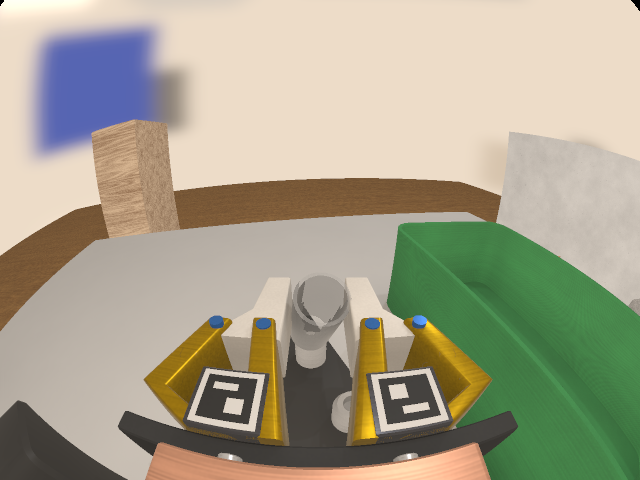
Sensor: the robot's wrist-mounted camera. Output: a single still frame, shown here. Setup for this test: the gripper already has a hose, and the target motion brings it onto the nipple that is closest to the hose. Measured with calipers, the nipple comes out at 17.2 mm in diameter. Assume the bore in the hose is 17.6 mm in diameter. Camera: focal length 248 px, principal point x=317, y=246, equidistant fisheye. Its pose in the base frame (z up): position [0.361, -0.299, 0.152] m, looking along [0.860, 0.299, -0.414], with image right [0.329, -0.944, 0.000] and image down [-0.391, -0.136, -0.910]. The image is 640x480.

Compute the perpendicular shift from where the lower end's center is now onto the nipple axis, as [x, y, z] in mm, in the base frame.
[1.6, 0.6, 0.0]
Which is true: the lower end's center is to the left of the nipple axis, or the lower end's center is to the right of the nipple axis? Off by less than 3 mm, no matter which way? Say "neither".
neither
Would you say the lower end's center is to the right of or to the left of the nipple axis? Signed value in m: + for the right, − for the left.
-0.0001
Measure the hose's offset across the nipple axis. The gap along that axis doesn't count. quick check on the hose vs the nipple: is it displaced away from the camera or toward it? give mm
toward the camera, 1.7 mm
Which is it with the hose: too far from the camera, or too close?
Too close to the camera, 1.7 mm.
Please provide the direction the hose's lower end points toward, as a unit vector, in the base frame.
[0.45, 0.29, -0.85]
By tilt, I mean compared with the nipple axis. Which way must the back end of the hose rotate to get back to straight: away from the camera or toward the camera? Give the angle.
Away from the camera, 32°
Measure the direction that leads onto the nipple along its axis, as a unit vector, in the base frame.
[0.00, 0.00, -1.00]
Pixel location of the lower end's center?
x=310, y=331
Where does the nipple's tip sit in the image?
x=310, y=340
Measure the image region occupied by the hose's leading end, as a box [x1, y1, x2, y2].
[290, 313, 329, 350]
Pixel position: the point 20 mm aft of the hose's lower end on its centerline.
x=314, y=320
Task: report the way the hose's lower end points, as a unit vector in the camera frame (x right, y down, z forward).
[-0.12, 0.55, 0.82]
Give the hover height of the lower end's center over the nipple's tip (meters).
0.0082
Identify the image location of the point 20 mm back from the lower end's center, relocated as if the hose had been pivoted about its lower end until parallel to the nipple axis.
x=309, y=300
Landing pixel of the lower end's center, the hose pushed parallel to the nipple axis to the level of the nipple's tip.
x=310, y=342
